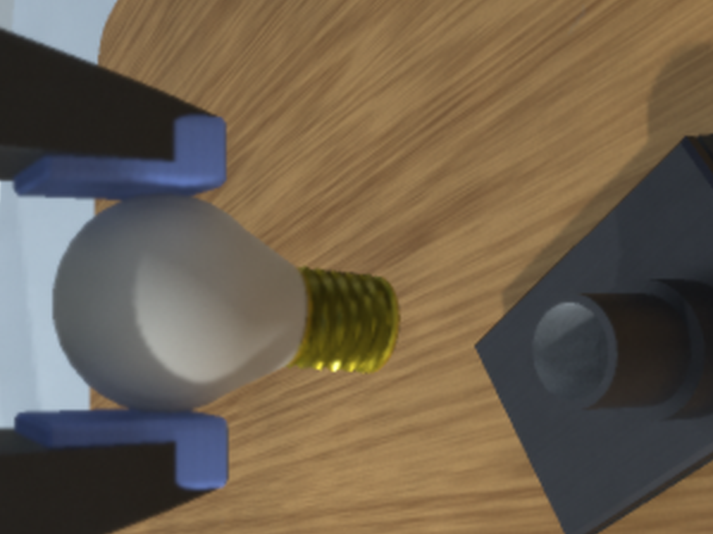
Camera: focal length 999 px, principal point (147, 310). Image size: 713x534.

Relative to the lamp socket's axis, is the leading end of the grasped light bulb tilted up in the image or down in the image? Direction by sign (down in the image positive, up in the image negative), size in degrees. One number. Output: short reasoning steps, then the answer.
Leading end at (375, 324)
30 mm back along its center line: (133, 300)
If it were straight, that would be at (141, 326)
The difference has a component of 26.5 px up in the image
At about 9.23 px/mm, that's 26.5 / 9.23 = 2.9 mm
Its rear end leans asin(2.9 / 30) = 6° that way, so its leading end points down in the image
So: 6
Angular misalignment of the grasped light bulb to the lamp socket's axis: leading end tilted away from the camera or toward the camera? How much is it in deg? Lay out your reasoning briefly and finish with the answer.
If it were straight, the grasped light bulb would be seen about 54° from end-on
It's seen about 60° from end-on
Its rear end leans 60 - 54 = 6° away from the camera, so its leading end points toward the camera
So: Toward, 6°
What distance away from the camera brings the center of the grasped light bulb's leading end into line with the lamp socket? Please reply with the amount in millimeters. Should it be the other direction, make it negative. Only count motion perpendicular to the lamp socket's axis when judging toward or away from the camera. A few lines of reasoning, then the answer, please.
Leading end at (375, 324), lamp socket at (568, 351)
Gap along the axis ≈ 31.9 mm
Pushed straight in, it lands at (578, 323)
Its miss has a component of 10.4 px toward the camera
Scale that way ≈ 5.93 px/mm
Offset = 10.4 / 5.93 = 1.8 mm
So: 1.8
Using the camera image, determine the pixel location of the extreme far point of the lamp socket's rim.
(532, 351)
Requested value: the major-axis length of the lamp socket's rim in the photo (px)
97 px
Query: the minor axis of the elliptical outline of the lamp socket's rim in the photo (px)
75 px
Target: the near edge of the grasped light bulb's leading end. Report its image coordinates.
(401, 323)
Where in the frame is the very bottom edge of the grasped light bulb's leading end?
(372, 373)
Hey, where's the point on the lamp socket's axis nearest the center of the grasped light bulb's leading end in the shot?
(367, 355)
